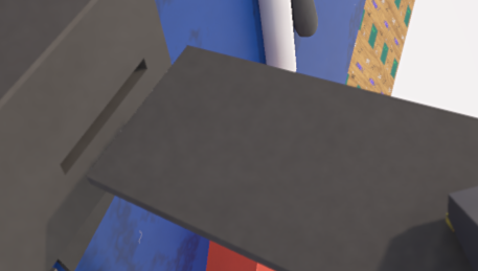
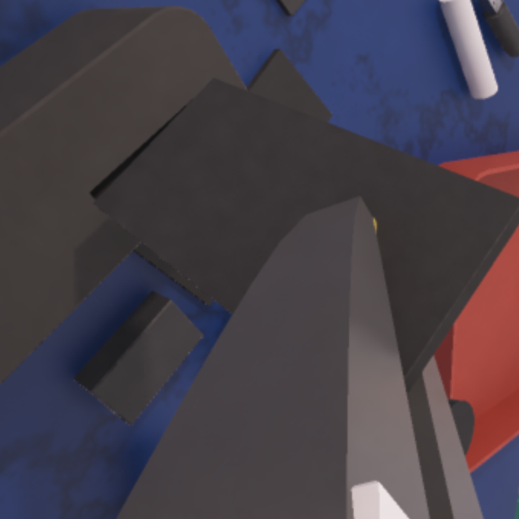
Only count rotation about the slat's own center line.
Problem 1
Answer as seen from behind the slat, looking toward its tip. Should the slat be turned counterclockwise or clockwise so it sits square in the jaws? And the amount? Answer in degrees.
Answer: clockwise, 8°
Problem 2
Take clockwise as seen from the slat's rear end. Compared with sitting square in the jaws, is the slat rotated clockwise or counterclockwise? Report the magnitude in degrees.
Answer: counterclockwise, 8°
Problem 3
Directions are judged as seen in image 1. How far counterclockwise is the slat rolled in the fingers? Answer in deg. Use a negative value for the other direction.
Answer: 8
